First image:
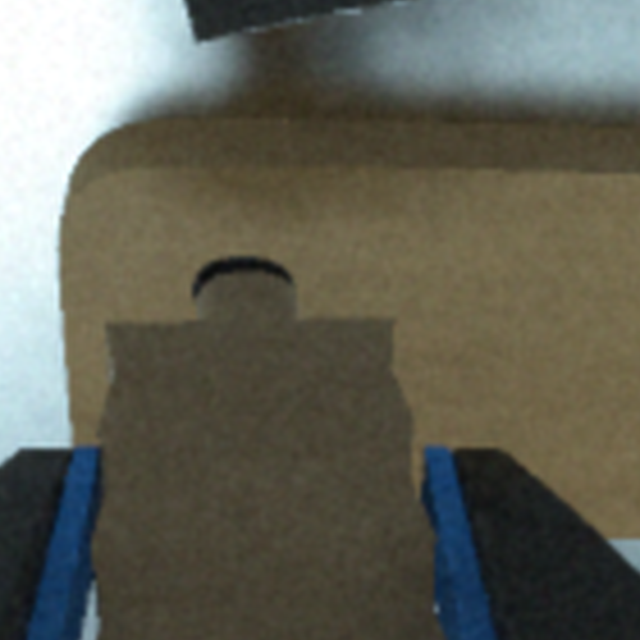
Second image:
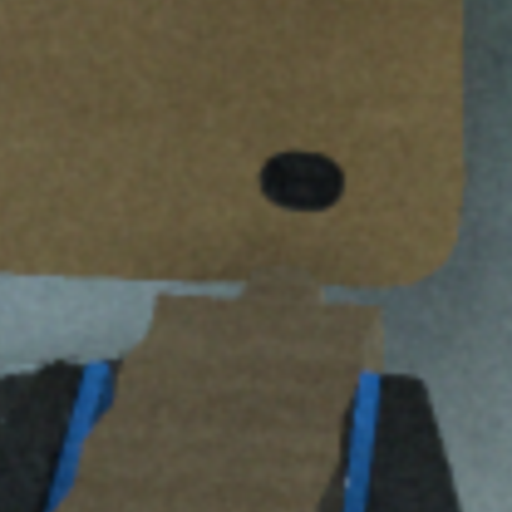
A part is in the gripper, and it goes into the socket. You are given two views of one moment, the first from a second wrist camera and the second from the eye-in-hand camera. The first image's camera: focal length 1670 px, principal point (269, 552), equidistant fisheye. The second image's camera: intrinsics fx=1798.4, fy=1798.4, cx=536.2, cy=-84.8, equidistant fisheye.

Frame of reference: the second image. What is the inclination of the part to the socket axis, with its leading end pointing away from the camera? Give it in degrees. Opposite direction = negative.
-1

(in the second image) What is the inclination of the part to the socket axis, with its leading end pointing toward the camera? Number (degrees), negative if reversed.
1

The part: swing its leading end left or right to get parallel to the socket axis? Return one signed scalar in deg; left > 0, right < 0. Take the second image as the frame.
2

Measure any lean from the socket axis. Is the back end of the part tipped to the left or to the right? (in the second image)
left

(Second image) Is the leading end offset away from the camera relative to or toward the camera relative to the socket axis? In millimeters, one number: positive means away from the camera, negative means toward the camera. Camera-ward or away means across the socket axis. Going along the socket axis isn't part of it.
5.9

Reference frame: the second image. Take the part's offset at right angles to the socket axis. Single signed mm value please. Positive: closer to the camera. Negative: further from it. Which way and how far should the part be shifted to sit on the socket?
5.9
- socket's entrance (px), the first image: (243, 290)
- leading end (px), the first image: (246, 303)
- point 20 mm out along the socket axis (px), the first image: (240, 433)
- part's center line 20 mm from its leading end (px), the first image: (256, 464)
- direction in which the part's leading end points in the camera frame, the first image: [-0.04, -0.65, 0.76]
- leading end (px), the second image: (284, 291)
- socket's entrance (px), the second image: (302, 181)
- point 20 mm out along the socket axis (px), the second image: (272, 279)
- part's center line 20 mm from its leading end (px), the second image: (242, 405)
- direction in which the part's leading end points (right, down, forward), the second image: [0.06, -0.30, 0.95]
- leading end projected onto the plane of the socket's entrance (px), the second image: (300, 235)
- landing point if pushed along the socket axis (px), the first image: (248, 228)
